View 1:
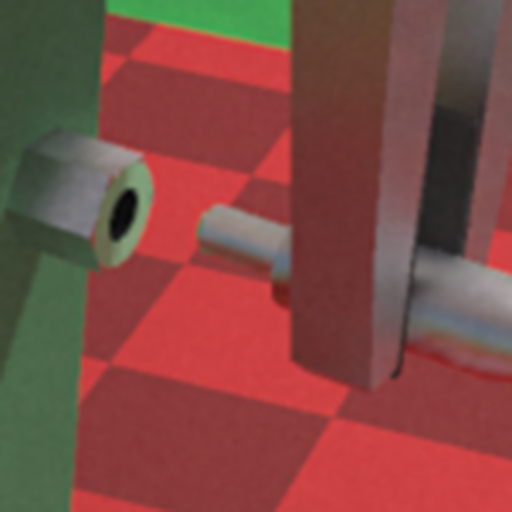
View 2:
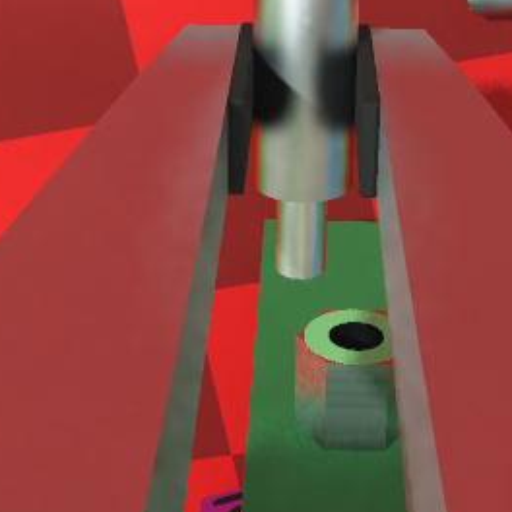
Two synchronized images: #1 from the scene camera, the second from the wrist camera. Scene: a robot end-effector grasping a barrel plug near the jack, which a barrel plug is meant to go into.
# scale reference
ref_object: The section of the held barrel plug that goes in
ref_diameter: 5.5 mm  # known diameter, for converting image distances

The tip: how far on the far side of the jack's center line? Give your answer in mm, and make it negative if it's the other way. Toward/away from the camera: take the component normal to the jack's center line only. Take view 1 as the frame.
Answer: 6.3

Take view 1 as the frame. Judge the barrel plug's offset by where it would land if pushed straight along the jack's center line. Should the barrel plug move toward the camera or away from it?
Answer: toward
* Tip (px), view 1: (205, 227)
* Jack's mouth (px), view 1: (123, 214)
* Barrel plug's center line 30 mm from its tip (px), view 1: (459, 314)
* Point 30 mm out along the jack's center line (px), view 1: (375, 302)
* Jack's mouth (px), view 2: (356, 336)
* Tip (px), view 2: (300, 273)
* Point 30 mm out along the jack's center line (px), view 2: (365, 77)
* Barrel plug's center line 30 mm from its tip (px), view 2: (305, 9)
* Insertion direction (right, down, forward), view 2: [-0.01, 0.94, 0.33]
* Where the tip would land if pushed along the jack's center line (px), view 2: (299, 326)
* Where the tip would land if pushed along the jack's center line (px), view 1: (152, 209)

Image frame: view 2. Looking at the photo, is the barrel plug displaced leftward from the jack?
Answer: Yes
